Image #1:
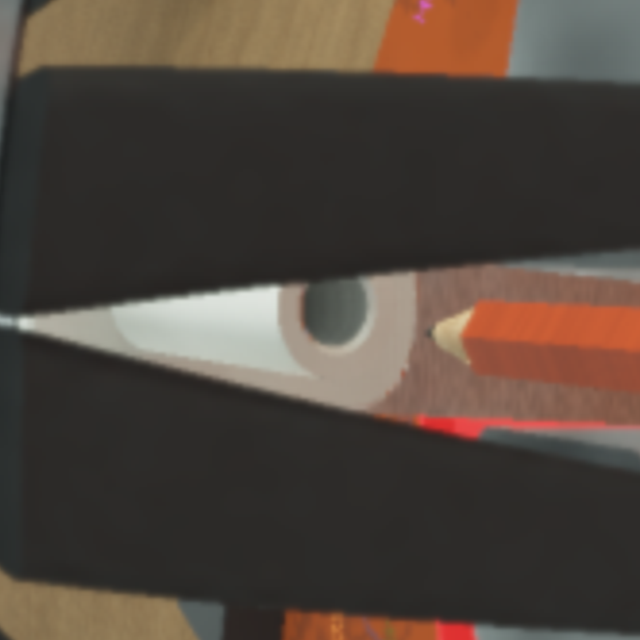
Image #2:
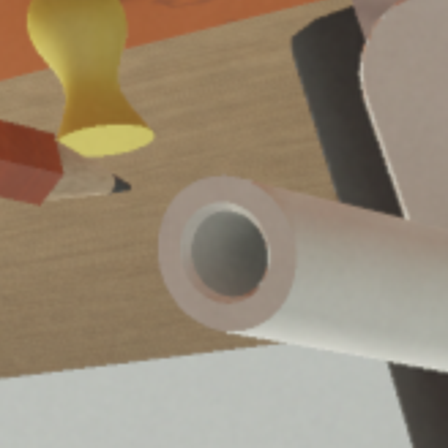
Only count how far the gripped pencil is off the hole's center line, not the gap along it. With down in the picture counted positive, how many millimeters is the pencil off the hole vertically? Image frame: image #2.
-4.0 mm
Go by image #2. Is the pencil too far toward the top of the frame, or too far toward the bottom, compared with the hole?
Too far toward the top
